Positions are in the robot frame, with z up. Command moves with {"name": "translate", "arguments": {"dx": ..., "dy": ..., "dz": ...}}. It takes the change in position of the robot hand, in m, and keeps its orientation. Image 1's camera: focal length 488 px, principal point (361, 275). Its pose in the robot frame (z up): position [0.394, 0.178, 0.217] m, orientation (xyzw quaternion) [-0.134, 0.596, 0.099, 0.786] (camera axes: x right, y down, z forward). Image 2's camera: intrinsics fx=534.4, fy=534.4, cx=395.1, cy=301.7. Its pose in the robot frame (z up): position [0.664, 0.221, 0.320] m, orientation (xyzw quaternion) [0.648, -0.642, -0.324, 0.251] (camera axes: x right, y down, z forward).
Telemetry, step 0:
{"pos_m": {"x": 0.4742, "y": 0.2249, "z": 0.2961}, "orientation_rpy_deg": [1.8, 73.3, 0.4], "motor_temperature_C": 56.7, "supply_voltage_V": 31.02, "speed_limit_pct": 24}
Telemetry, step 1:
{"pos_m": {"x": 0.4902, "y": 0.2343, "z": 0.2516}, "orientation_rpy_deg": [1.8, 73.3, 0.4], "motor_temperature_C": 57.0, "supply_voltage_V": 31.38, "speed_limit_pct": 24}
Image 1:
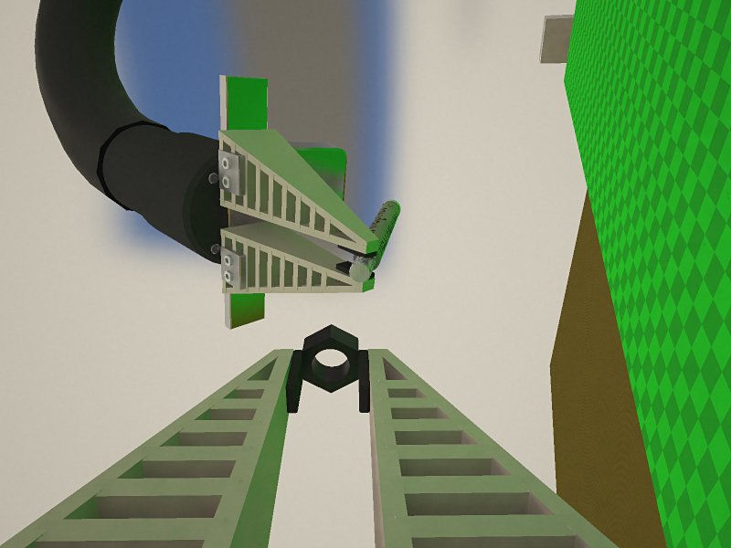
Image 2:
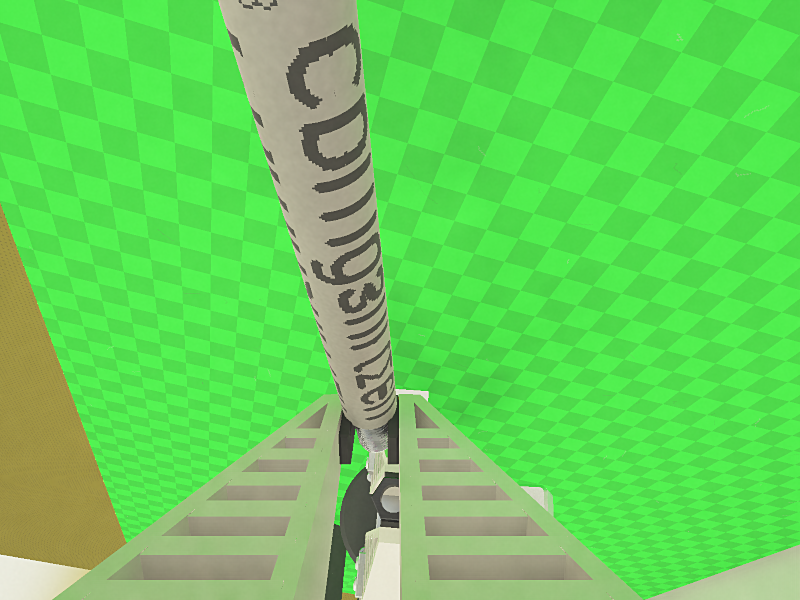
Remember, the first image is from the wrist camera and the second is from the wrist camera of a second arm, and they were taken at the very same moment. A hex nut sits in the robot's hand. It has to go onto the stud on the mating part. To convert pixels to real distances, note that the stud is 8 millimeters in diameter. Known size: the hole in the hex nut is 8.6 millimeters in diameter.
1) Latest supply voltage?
31.38 V

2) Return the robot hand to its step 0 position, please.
{"name": "translate", "arguments": {"dx": -0.0160, "dy": -0.0094, "dz": 0.0445}}

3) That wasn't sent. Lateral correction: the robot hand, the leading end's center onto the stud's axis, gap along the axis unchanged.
{"name": "translate", "arguments": {"dx": -0.0003, "dy": 0.0008, "dz": 0.0029}}

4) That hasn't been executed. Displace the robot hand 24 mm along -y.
{"name": "translate", "arguments": {"dx": 0.0000, "dy": -0.0240, "dz": 0.0000}}
